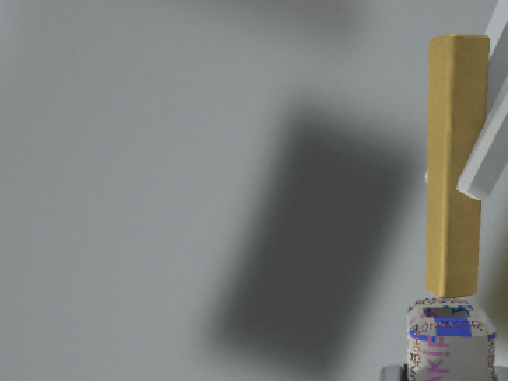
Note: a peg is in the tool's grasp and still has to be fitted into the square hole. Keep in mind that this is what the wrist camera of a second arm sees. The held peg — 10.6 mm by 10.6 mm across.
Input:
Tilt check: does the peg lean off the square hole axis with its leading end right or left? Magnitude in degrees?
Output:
0 deg
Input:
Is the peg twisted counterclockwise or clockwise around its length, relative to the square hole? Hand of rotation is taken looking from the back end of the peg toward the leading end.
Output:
counterclockwise
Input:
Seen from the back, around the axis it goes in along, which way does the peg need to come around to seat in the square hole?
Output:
Clockwise
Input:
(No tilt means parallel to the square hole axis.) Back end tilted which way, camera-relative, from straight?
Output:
Toward the camera.
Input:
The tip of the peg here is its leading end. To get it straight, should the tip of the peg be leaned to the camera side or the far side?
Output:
Lean it 7° to the camera side.
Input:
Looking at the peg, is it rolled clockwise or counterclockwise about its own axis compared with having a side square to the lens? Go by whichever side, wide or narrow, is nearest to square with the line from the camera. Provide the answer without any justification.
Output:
counterclockwise
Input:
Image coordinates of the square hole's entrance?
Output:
(446, 311)
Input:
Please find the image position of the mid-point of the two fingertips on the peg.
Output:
(452, 190)
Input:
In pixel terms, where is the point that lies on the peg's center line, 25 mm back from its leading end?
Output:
(454, 191)
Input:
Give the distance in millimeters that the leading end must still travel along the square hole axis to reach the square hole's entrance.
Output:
5 mm
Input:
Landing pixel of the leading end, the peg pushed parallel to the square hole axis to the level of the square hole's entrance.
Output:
(450, 310)
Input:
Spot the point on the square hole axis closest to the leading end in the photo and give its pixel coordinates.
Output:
(447, 293)
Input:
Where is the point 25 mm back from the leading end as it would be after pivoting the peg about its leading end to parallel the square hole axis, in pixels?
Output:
(454, 190)
